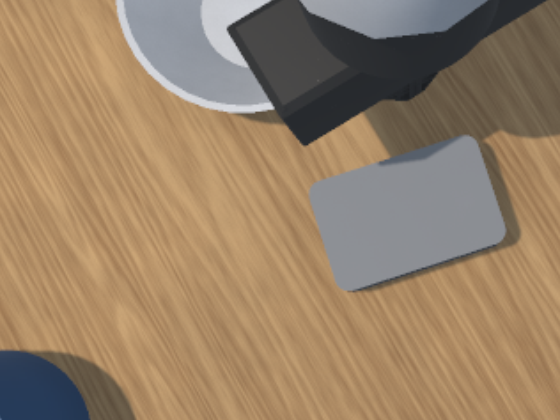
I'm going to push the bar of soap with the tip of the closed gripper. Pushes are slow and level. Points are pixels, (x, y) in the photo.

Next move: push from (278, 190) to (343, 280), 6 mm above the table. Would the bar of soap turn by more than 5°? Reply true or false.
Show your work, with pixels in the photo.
In the photo, it goes mostly down.
The center of mass is at (407, 215).
The push's line passes left of the center of mass.
Pushing down, left of the center of mass, turns it counterclockwise.
Answer: true
